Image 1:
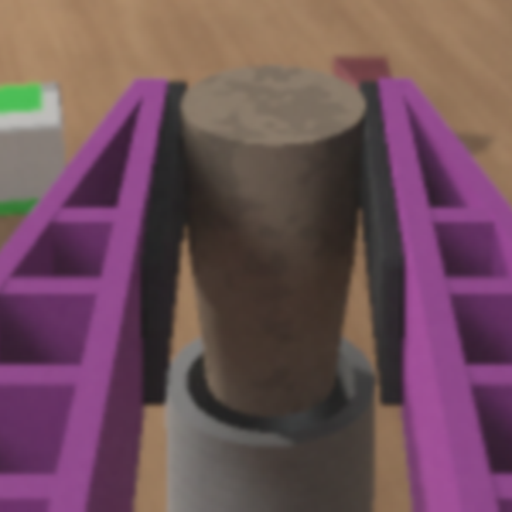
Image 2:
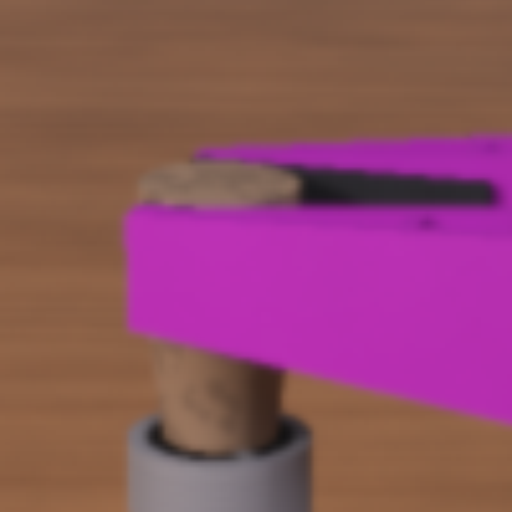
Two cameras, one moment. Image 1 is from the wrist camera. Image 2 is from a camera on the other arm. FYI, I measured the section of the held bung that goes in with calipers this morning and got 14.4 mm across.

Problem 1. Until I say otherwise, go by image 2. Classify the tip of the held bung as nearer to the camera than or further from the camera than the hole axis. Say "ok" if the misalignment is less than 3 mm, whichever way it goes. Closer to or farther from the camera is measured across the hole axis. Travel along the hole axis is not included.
ok
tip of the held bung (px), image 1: [271, 376]
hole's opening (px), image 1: [271, 379]
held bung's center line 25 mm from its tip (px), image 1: [273, 104]
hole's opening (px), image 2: [220, 435]
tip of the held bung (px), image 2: [220, 433]
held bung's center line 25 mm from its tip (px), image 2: [218, 184]
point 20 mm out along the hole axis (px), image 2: [218, 237]
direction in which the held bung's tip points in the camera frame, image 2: [-0.02, 0.92, 0.39]
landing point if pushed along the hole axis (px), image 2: [220, 435]
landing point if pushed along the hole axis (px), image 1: [271, 379]
